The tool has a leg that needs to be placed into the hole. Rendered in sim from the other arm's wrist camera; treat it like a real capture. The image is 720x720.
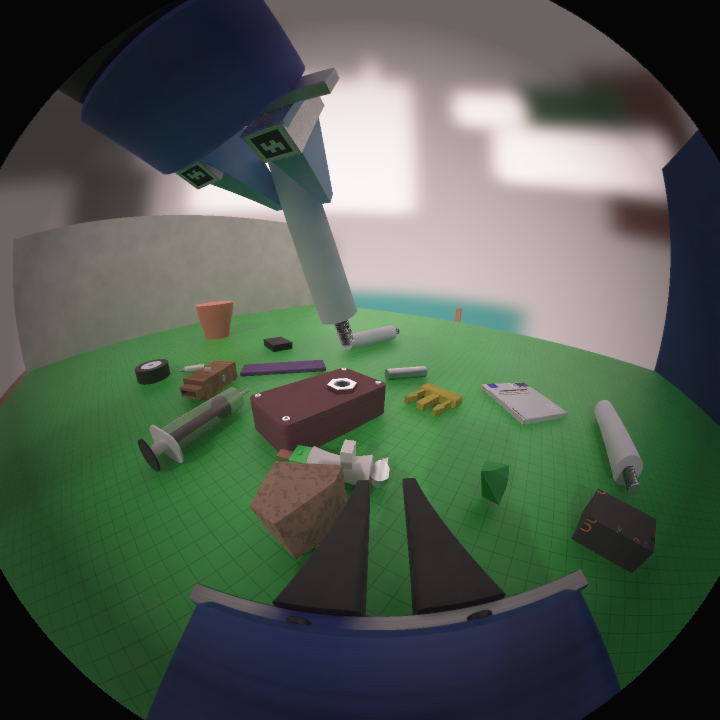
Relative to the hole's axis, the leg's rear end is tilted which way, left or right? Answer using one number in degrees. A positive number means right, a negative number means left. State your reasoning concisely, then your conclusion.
Leading end at [348, 342]
50 mm back along its center line: [324, 274]
If it were straight, that would be at [349, 268]
The difference has a component of 24.1 px left
At about 1.6 px/mm, that's 24.1 / 1.6 = 15.1 mm
Its rear end leans asin(15.1 / 50) = 18° that way, so its leading end points right
=> -18
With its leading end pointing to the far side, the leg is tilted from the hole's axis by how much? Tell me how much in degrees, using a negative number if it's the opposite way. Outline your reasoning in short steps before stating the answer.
If it were straight, the leg would be seen about 76° from end-on
It's seen about 62° from end-on
Its rear end leans 76 - 62 = 14° to the near side, so its leading end points to the far side
=> +14
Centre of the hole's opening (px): [342, 383]
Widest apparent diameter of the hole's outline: 15 px
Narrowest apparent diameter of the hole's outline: 6 px
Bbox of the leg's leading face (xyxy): [341, 339, 354, 346]
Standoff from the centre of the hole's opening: 29.6 mm
